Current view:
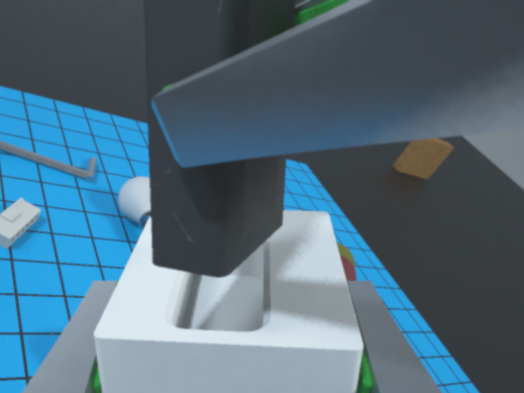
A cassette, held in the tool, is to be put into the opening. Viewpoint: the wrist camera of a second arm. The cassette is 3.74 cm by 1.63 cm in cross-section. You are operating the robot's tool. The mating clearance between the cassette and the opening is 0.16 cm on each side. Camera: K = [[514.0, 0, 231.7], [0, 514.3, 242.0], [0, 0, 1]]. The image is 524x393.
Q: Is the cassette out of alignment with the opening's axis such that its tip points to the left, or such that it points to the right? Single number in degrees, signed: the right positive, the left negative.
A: -1
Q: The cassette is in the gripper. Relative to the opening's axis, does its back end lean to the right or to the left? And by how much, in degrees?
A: right, 1 degree
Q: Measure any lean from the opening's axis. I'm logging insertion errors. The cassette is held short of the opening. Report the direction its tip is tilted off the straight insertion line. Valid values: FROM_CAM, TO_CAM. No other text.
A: TO_CAM
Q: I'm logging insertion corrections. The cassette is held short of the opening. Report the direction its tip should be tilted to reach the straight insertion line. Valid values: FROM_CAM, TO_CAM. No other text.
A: FROM_CAM
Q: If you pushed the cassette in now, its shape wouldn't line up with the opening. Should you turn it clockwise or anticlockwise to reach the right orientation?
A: Turn it anticlockwise.
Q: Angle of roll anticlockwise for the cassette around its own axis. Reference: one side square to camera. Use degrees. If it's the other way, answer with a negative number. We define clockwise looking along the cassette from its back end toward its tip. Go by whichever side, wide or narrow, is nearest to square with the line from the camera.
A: -23
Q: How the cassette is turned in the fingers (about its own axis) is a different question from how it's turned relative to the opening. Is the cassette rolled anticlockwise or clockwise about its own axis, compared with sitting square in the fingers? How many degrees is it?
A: clockwise, 7 degrees
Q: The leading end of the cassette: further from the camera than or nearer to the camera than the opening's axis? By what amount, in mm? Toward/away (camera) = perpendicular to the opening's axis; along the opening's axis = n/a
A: nearer, 5.9 mm
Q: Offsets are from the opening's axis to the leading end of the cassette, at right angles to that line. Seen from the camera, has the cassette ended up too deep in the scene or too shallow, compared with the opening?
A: Too shallow
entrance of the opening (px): x=223, y=274
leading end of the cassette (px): x=224, y=241
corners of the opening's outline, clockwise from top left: x=193, y=235, x=264, y=238, x=263, y=328, x=168, y=324
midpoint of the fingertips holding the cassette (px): x=214, y=87
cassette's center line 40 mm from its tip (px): x=228, y=46
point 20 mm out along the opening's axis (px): x=223, y=197
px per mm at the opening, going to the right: 4.2
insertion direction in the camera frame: [-0.01, 0.89, 0.46]
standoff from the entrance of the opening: 12.0 mm
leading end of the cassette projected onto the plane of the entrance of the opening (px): x=224, y=288
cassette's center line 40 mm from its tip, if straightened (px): x=225, y=47
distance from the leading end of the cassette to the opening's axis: 5.9 mm
